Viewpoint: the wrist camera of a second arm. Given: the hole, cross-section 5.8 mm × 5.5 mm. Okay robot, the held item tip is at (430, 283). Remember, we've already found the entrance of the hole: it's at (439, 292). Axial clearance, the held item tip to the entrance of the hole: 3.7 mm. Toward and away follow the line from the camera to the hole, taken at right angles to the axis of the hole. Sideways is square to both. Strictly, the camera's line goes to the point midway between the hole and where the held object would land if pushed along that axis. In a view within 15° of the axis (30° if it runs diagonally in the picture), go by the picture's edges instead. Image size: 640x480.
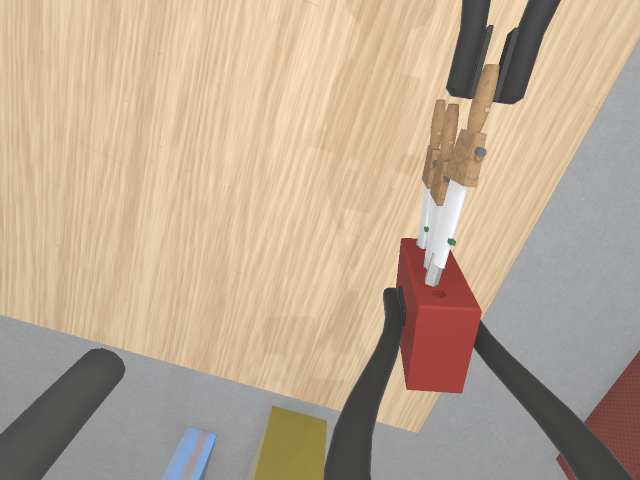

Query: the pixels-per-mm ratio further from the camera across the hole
1.5

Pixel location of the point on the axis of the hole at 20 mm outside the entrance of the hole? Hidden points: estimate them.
(447, 244)

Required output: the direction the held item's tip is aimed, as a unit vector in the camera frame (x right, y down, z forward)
[-0.14, 0.92, 0.37]

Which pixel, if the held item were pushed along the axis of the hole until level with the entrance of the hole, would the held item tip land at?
(429, 291)

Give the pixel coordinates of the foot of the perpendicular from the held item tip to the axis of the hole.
(440, 284)

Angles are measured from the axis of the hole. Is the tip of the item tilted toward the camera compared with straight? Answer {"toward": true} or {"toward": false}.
{"toward": true}

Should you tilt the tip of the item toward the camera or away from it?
away

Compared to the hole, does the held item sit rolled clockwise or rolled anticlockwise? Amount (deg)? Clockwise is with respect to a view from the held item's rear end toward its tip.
Can't tell exactly from this view: probably between 17° clockwise and 14° anticlockwise. A closer look or another angle would help.
